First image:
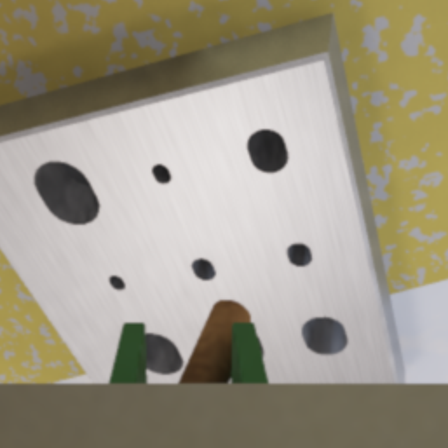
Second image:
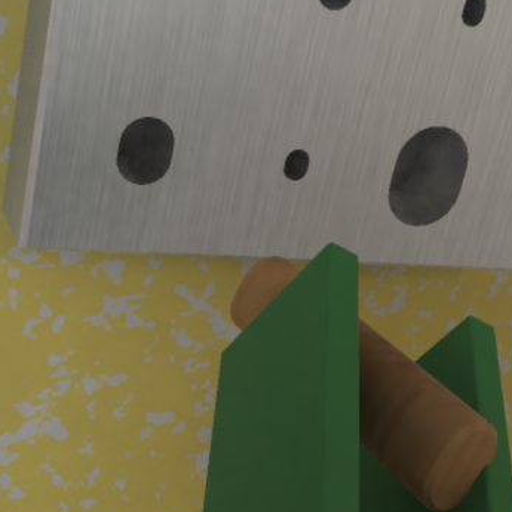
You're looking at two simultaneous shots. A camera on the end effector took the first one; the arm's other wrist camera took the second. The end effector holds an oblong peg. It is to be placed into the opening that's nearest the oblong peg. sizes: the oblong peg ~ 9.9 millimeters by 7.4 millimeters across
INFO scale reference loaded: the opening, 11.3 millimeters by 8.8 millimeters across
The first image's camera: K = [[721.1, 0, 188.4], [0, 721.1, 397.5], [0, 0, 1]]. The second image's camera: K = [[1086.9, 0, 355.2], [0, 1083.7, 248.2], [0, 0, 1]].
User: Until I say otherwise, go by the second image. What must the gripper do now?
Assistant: Swing the oblong peg's rear end 10 degrees left and 2 degrees up in the image, pivoting on its leading end. Twist it 20 degrees counterclockwise, as seen from its rear end. Move the oblong peg 1 mm left. Then push it straight in.
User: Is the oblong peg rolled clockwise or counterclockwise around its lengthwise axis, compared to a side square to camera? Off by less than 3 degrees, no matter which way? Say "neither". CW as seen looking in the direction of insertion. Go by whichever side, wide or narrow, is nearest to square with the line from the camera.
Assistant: counterclockwise
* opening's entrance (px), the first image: (267, 151)
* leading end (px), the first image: (232, 316)
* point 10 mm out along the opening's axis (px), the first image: (262, 178)
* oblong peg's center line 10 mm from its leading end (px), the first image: (214, 357)
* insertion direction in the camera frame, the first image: [0.18, -0.78, 0.60]
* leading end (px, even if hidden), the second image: (260, 291)
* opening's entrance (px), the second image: (145, 151)
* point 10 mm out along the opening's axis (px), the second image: (162, 173)
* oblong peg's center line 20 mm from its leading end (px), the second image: (354, 374)
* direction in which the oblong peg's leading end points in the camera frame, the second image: [-0.56, -0.41, 0.72]
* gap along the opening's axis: 51 mm
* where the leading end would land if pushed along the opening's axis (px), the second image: (150, 148)
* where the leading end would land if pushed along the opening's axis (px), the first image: (265, 154)
